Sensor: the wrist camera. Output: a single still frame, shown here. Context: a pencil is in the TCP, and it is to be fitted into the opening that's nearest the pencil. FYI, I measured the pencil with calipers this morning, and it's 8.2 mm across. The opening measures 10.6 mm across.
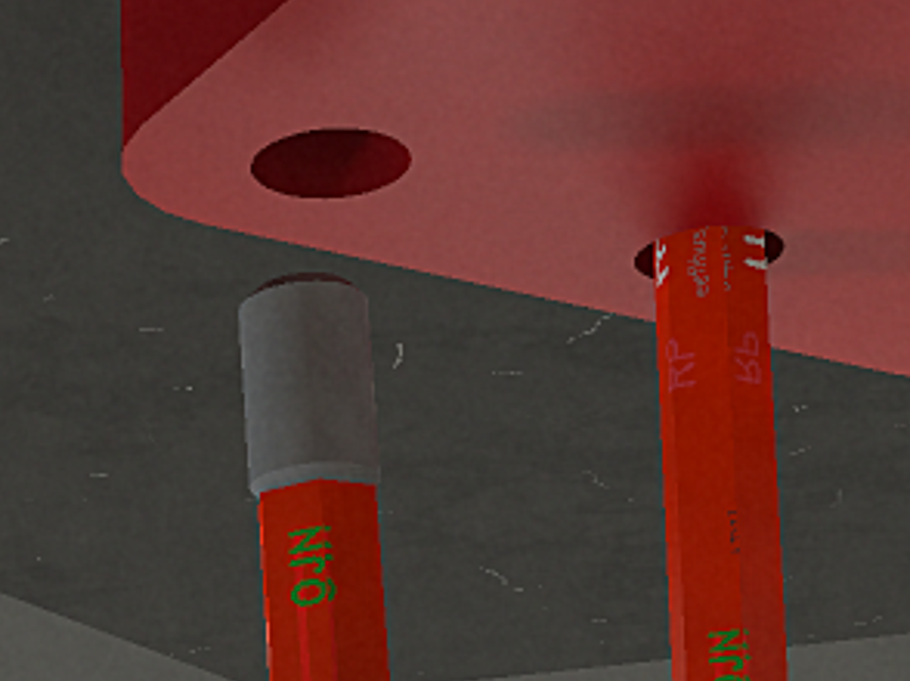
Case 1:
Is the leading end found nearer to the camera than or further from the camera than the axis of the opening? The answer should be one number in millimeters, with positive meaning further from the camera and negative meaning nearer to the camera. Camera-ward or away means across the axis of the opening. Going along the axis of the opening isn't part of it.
-5.3
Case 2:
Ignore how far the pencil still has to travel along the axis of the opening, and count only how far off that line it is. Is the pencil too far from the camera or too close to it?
Too close to the camera, by 5.3 mm.
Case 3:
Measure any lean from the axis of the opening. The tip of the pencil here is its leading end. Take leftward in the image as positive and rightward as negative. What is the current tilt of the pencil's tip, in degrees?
3°
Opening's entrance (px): [330, 164]
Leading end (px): [301, 292]
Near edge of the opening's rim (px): [330, 128]
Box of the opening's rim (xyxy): [251, 128, 411, 198]
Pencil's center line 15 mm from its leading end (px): [317, 519]
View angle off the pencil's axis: 68°
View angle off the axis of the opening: 65°
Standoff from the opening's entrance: 10.9 mm
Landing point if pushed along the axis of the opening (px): [298, 130]
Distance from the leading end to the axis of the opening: 5.7 mm
